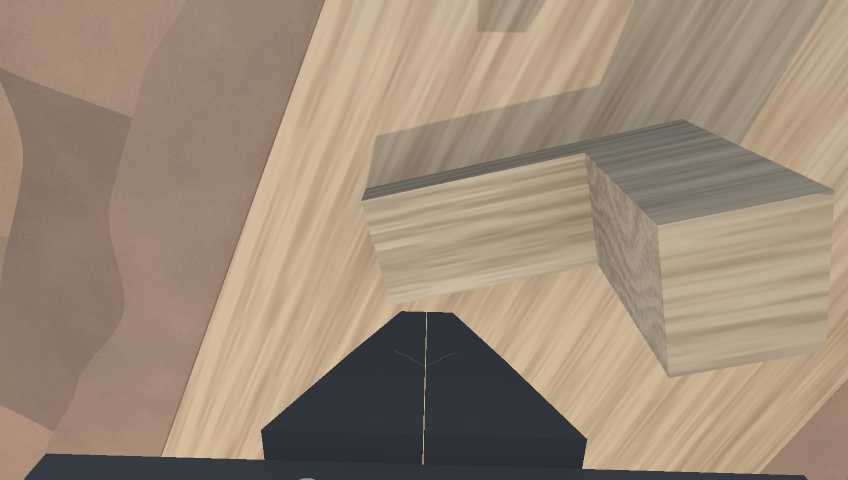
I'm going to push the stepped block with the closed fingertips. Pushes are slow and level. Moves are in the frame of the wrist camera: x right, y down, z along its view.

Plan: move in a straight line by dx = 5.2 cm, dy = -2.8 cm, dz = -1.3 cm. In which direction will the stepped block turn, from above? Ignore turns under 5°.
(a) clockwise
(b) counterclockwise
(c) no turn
a

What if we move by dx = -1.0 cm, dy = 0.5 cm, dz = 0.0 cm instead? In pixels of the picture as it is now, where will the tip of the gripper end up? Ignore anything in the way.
(385, 358)
